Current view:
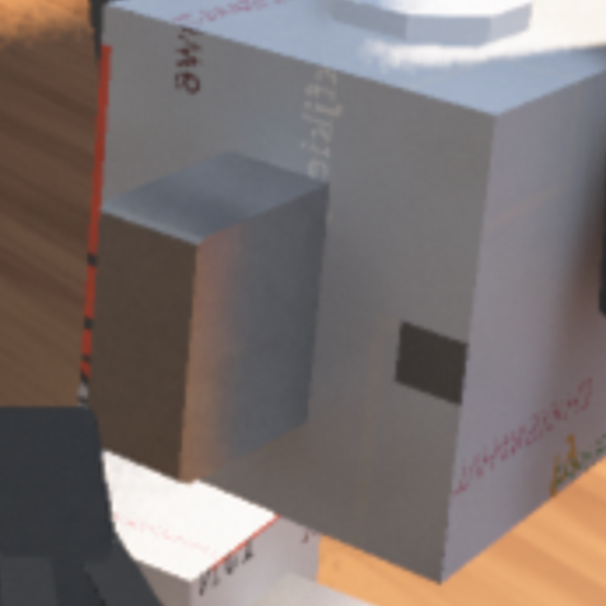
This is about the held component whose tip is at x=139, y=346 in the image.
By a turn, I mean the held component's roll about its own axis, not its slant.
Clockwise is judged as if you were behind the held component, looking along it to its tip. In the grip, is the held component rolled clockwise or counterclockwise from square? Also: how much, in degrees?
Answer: Counterclockwise, 17°
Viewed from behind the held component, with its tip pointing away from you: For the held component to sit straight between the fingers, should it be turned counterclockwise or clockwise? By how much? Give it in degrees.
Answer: Clockwise, 17°
